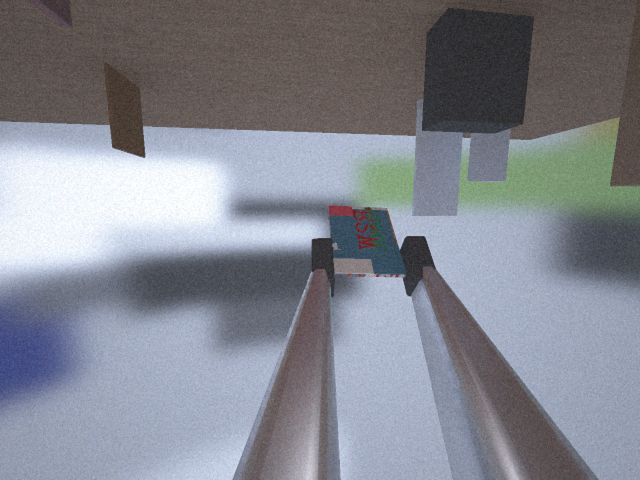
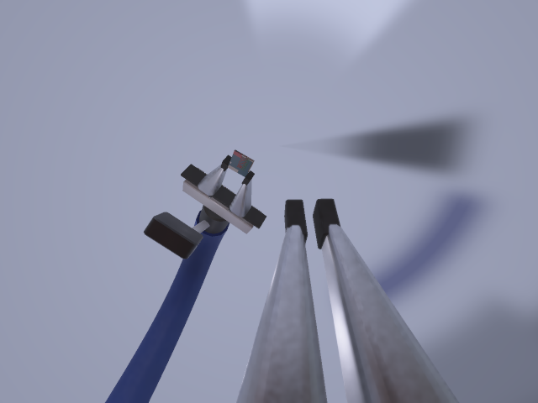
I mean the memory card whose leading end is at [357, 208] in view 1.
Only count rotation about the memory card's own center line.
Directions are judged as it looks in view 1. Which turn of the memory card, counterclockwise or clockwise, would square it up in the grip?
counterclockwise
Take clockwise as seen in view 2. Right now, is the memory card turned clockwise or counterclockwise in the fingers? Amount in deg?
counterclockwise, 6.4°
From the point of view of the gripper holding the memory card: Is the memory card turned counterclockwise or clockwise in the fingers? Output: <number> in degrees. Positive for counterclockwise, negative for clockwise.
-6.4
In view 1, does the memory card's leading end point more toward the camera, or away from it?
away
